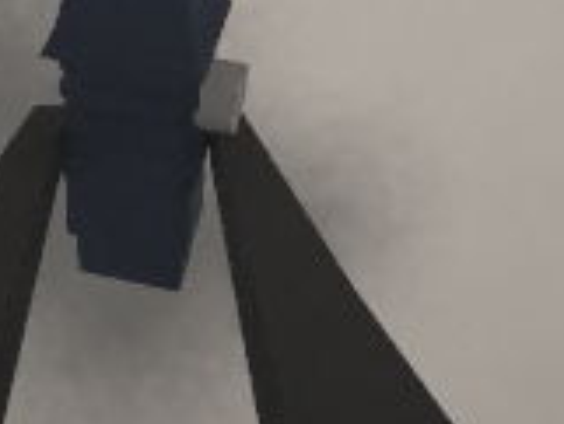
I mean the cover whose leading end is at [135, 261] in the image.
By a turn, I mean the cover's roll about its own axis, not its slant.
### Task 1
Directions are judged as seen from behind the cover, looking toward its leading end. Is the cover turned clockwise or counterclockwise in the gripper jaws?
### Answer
Clockwise

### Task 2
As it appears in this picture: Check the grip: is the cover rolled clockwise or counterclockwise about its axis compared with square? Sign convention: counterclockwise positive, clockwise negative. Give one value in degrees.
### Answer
-14.2

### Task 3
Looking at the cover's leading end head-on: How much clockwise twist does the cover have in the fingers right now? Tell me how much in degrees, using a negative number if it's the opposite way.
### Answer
-14.2

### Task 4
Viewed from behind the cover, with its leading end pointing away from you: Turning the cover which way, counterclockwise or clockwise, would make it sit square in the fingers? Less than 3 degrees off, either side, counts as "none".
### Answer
Counterclockwise
